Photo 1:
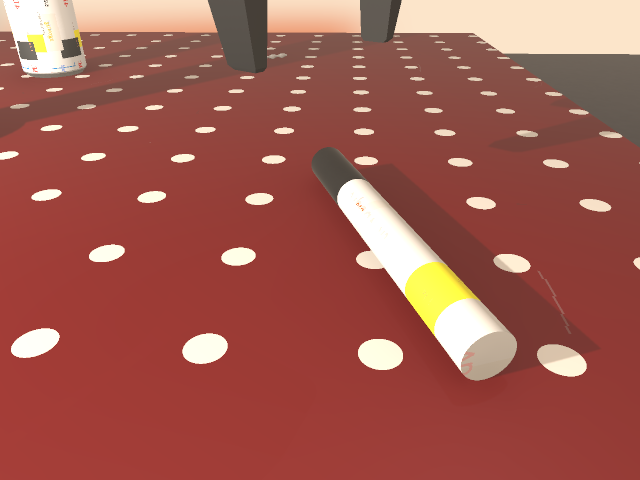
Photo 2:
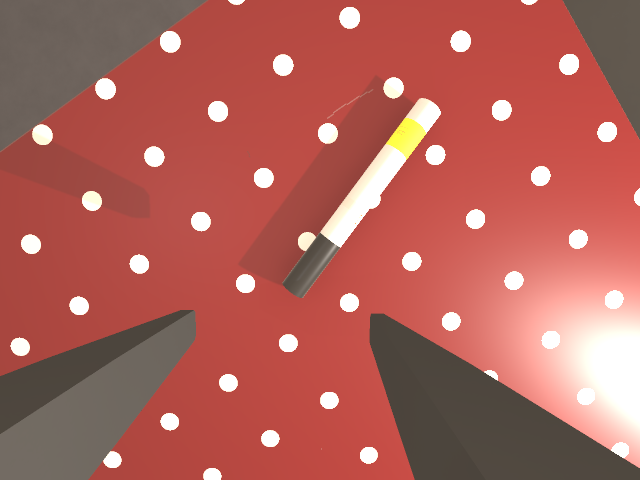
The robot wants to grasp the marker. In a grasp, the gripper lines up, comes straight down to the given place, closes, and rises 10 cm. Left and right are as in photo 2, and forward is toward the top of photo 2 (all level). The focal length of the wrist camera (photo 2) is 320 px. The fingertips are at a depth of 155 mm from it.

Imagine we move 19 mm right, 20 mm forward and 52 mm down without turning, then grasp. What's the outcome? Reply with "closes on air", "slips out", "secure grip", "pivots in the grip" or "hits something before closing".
secure grip

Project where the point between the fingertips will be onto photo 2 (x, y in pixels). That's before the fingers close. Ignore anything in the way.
(320, 265)
